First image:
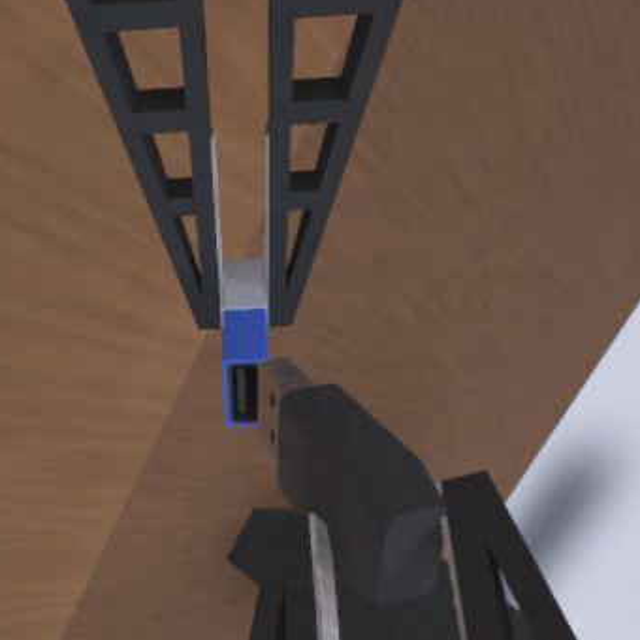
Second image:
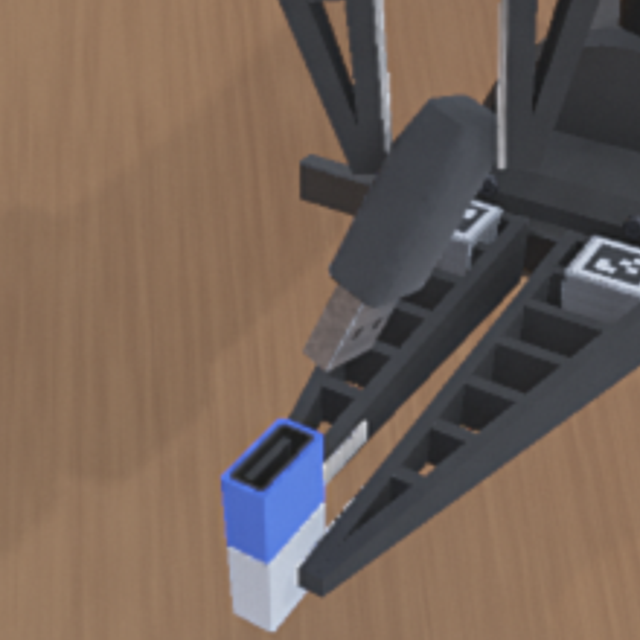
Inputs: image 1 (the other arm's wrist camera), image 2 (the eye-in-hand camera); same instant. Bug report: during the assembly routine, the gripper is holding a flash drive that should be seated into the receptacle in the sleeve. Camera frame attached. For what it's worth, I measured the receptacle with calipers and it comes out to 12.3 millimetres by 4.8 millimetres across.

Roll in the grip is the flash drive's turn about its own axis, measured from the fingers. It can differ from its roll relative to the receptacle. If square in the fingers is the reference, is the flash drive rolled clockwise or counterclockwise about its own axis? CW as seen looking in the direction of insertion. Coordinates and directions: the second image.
Clockwise
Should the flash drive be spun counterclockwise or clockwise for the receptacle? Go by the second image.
Counterclockwise
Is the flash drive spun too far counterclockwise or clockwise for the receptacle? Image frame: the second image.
Clockwise
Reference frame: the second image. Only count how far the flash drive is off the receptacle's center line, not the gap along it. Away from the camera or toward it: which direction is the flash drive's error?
Away from the camera.
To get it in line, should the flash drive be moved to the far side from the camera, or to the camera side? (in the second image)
To the camera side, 7.0 mm.
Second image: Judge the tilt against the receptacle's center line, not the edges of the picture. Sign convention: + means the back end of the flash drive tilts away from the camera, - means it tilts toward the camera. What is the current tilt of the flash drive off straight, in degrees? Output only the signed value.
+2
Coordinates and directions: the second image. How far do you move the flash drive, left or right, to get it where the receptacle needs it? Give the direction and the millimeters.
9.0 mm left
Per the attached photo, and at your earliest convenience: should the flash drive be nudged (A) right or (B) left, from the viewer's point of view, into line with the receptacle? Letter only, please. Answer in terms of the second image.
B
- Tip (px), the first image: (272, 398)
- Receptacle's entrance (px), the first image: (246, 394)
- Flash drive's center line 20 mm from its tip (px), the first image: (335, 469)
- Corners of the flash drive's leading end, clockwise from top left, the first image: (257, 361), (288, 355), (286, 432), (257, 437)
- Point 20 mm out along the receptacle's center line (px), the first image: (249, 487)
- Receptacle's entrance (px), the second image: (273, 456)
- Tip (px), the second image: (336, 351)
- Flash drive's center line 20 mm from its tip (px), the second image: (402, 230)
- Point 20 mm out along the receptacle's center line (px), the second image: (266, 339)
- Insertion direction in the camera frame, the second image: [-0.03, 0.77, 0.64]
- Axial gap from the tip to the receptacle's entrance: 12.7 mm
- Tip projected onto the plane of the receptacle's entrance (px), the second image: (336, 421)
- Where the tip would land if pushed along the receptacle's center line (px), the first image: (268, 341)
